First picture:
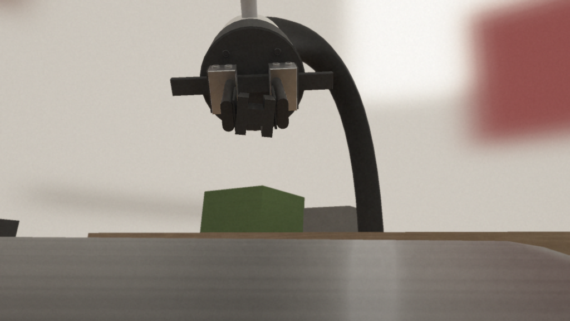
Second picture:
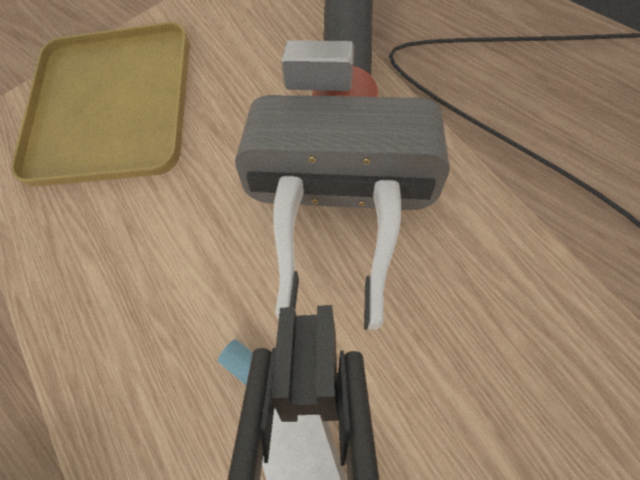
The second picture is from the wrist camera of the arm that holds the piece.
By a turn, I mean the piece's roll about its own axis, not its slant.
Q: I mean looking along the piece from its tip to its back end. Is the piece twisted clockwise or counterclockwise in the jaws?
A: clockwise

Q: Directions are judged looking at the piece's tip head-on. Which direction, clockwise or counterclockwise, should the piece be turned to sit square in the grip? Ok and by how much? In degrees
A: counterclockwise, 8 degrees

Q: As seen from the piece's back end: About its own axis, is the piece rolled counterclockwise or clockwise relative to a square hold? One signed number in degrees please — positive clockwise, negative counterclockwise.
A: -8
